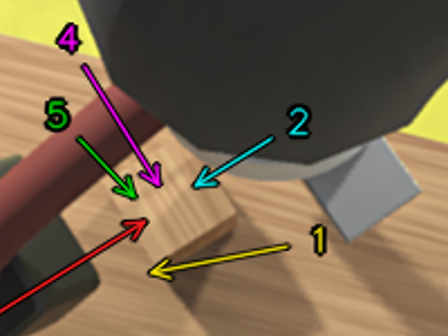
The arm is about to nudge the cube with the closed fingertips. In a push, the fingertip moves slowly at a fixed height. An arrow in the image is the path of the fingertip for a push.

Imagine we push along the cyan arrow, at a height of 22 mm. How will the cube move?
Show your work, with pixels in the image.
The push goes from (271, 138) to (196, 185).
In the image, it goes mostly left.
The center of mass is at (172, 204).
The push's line passes through the center of mass.
Pushing left, through the center of mass, slides it with almost no turn.
Answer: It slides along with almost no turn.
